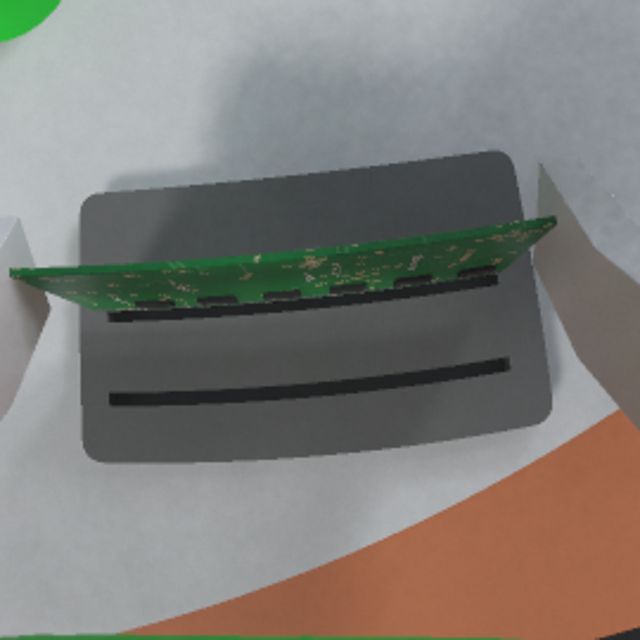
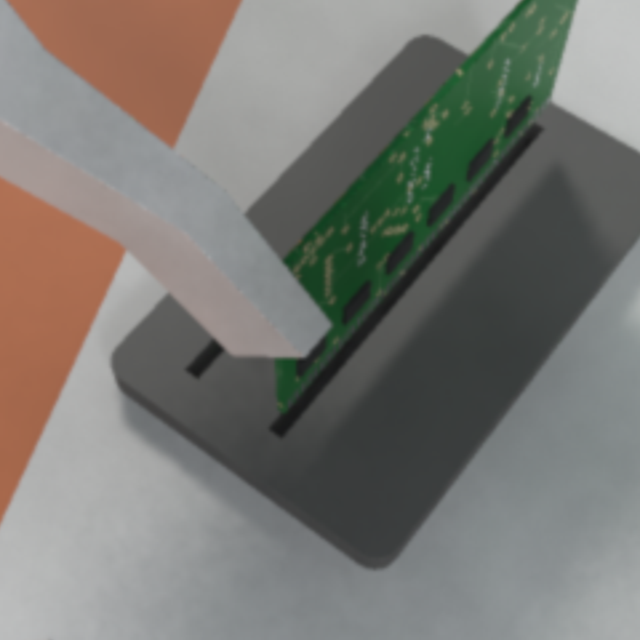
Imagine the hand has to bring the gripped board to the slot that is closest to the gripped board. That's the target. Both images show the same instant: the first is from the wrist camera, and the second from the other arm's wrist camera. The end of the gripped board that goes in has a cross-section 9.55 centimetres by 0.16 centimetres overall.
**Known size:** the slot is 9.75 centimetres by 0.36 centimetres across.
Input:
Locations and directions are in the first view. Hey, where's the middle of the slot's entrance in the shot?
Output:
(300, 303)
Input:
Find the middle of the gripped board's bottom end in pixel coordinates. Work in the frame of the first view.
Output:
(296, 296)
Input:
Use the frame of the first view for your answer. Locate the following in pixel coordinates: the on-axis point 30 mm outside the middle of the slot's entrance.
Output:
(291, 285)
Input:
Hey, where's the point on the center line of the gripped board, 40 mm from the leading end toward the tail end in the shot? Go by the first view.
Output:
(281, 266)
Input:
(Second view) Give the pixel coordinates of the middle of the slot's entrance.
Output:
(416, 268)
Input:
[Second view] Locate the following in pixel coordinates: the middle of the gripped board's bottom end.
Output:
(423, 245)
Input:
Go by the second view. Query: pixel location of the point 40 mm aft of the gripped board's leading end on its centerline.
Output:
(443, 120)
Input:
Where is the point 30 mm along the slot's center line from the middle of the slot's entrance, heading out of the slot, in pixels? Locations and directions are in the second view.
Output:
(429, 183)
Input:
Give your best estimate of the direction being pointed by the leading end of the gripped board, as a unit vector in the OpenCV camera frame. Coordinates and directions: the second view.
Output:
[-0.01, 0.46, 0.89]
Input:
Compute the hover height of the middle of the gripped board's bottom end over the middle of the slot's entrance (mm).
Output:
9 mm
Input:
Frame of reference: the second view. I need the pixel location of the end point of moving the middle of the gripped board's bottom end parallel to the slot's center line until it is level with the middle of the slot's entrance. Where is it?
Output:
(419, 268)
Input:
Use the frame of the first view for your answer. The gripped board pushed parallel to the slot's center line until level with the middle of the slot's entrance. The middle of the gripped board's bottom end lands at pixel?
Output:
(298, 300)
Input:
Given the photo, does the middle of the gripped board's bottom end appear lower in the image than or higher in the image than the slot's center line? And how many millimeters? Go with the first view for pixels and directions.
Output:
higher, 1 mm
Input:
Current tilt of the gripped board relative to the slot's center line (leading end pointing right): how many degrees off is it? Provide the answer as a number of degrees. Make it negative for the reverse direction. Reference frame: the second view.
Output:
0
